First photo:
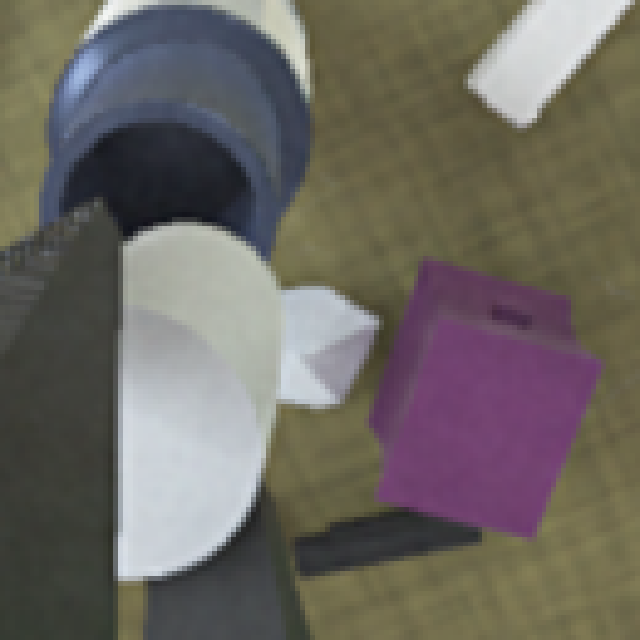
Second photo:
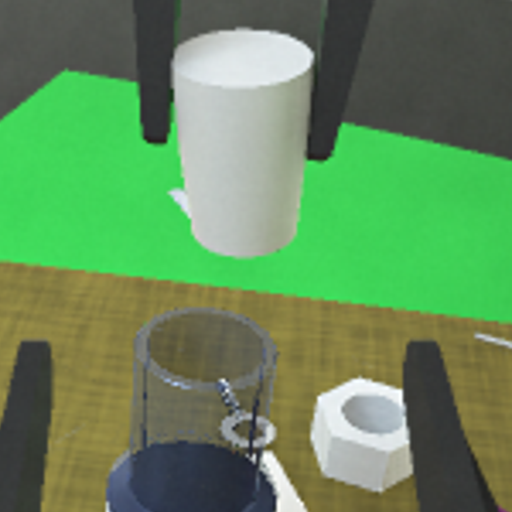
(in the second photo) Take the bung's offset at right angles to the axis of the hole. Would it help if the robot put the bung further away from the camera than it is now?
No

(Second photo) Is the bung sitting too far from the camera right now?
Yes

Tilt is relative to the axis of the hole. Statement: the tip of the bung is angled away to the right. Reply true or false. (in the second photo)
true

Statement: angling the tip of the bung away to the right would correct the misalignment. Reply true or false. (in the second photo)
false

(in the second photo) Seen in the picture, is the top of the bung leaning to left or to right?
left

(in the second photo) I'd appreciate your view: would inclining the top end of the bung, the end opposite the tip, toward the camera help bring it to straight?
No

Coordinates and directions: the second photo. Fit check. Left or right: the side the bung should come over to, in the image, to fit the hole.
Left

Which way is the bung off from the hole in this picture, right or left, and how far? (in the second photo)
Right, 5.7 mm

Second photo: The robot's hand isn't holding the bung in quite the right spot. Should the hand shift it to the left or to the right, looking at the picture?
It should shift it to the left.
